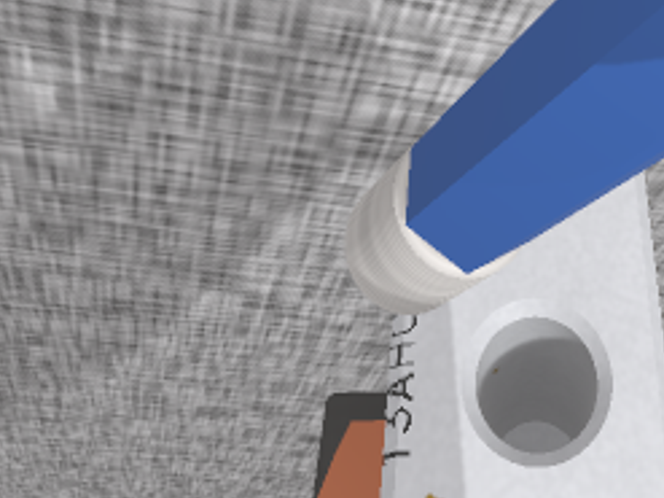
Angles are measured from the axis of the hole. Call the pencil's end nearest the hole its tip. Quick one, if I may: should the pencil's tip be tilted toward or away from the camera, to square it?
Toward
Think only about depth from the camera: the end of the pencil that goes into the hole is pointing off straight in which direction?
Away from the camera
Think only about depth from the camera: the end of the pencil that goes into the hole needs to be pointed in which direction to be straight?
Toward the camera
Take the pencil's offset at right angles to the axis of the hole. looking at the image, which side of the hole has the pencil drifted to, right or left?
left
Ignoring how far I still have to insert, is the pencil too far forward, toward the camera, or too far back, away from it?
It's too far back.
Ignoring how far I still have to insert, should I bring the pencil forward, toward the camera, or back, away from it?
I should bring it forward.
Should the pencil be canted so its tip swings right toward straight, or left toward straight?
Right
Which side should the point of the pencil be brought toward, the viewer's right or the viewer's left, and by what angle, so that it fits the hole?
The viewer's right, 23°
